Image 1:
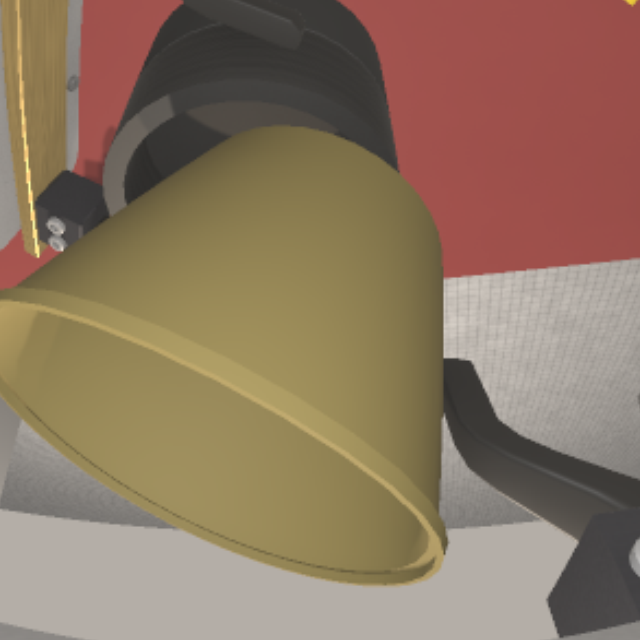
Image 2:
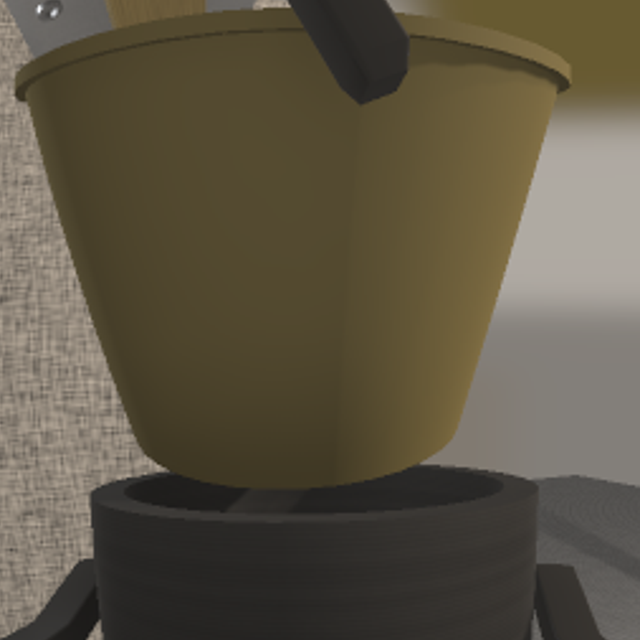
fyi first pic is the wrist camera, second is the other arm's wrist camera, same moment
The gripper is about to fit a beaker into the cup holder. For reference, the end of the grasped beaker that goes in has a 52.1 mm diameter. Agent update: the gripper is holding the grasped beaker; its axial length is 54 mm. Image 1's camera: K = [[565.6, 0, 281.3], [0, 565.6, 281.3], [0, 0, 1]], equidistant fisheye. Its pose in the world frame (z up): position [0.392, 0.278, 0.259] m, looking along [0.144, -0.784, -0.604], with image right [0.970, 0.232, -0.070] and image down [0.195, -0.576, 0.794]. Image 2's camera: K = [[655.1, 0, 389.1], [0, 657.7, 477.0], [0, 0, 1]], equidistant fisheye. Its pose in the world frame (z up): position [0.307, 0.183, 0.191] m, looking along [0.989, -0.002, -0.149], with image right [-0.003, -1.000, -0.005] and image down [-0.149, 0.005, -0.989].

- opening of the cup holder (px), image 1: (250, 206)
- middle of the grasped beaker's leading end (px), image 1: (311, 239)
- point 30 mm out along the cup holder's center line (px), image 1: (238, 328)
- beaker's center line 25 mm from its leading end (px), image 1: (260, 336)
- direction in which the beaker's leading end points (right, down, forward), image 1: [0.38, -0.71, 0.60]
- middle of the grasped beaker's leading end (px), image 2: (296, 412)
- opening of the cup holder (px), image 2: (313, 482)
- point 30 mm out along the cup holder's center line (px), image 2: (313, 272)
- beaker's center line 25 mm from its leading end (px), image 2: (292, 257)
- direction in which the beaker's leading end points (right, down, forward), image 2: [-0.02, 0.89, 0.46]
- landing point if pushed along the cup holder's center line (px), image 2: (297, 473)
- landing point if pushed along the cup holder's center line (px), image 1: (311, 204)
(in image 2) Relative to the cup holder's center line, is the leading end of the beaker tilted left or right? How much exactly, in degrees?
1 degree right
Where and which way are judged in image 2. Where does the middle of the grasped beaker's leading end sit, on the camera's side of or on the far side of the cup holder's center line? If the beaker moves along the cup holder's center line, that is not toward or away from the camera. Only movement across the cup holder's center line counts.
far side
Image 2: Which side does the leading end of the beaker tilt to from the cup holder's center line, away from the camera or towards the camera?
away
